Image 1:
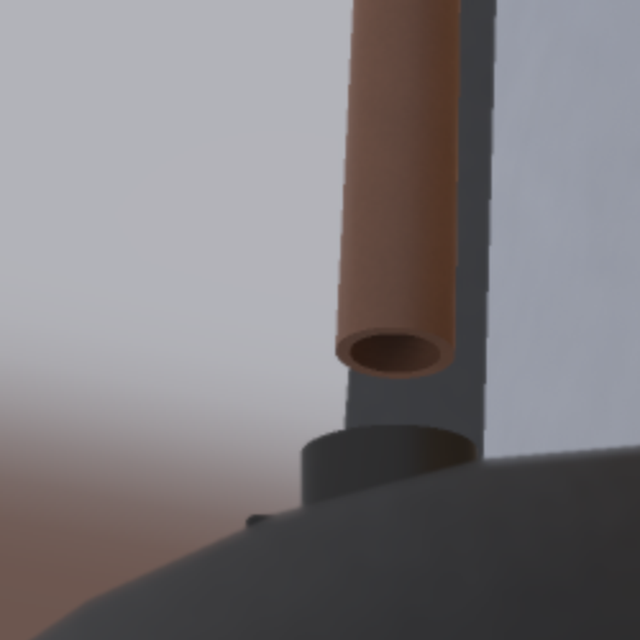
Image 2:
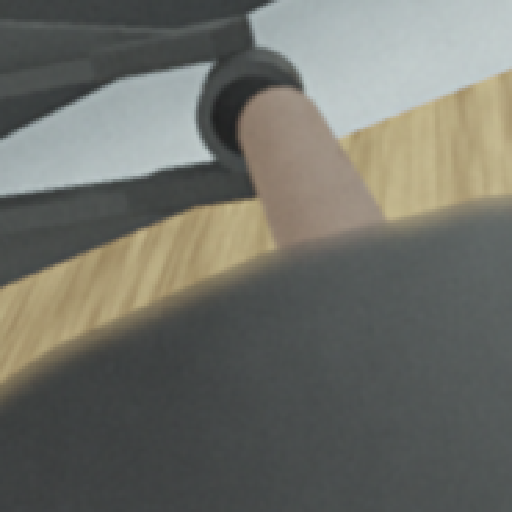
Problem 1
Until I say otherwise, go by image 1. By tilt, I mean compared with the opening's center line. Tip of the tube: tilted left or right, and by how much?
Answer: Left by 3°

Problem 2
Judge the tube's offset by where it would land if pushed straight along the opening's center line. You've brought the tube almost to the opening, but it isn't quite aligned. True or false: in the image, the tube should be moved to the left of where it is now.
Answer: True

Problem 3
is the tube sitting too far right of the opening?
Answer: yes

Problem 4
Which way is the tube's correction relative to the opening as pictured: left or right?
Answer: Left

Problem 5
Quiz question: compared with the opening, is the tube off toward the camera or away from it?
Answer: Away from it

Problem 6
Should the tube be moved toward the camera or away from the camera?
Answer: toward the camera

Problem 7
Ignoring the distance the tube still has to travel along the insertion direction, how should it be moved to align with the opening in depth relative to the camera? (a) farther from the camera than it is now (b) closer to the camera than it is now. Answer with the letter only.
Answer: b

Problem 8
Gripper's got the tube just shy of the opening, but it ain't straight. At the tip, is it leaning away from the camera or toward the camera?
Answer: Toward

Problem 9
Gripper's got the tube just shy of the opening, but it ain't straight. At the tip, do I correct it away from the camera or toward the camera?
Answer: Away

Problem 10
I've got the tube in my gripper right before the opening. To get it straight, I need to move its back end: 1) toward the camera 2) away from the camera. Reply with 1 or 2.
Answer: 1
